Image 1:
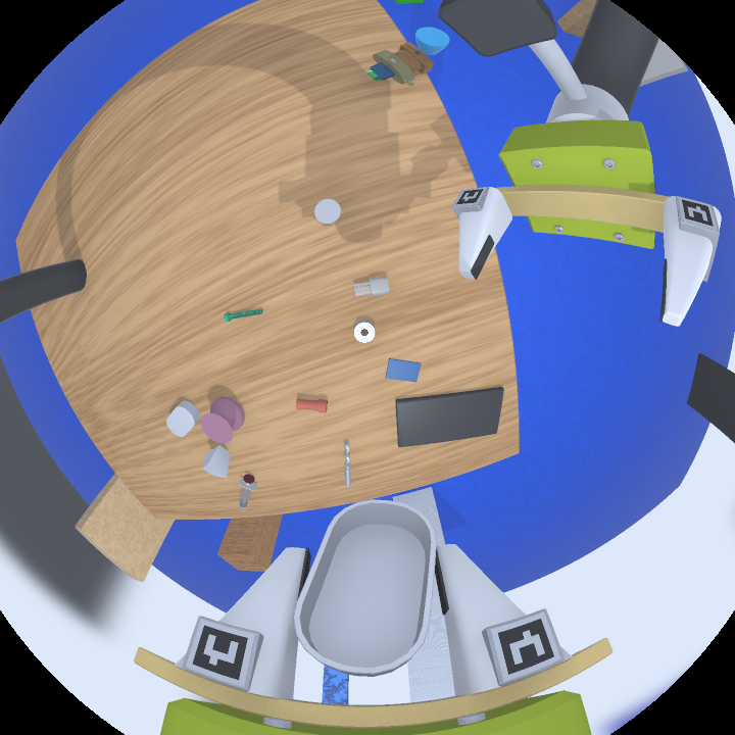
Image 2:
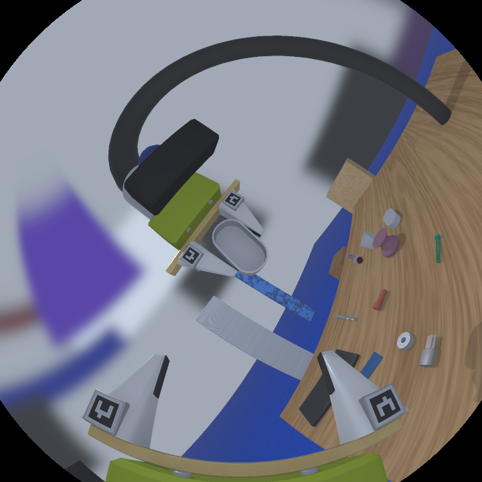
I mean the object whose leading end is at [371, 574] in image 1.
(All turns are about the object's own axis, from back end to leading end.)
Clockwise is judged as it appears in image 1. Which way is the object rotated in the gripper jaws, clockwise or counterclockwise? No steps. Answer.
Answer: clockwise
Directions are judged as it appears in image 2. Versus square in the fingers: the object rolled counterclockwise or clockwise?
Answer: clockwise
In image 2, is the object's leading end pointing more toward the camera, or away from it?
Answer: toward
